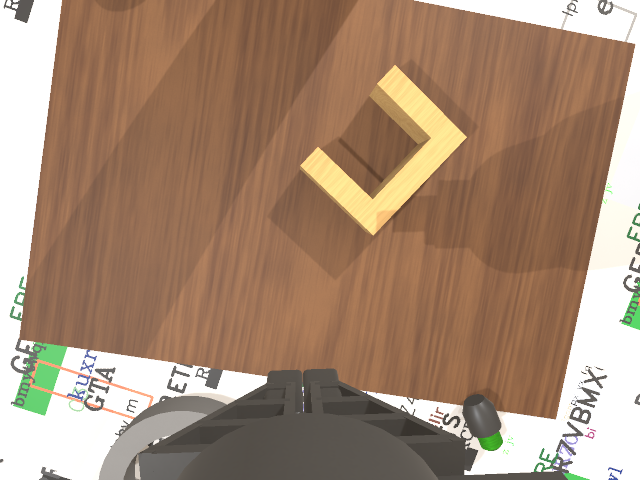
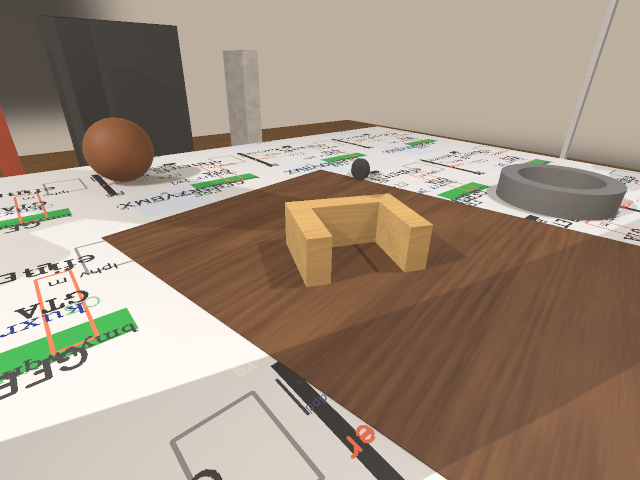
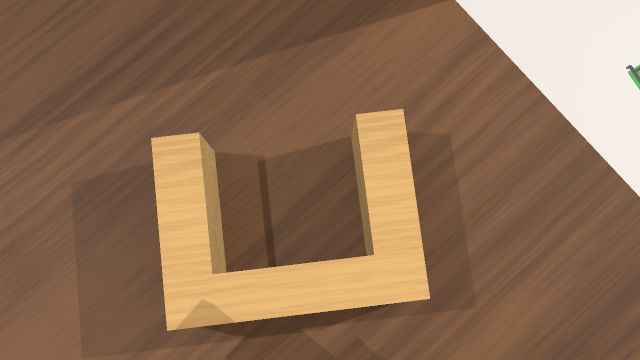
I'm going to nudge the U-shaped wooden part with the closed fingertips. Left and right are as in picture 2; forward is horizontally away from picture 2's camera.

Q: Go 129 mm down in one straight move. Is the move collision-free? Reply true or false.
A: true
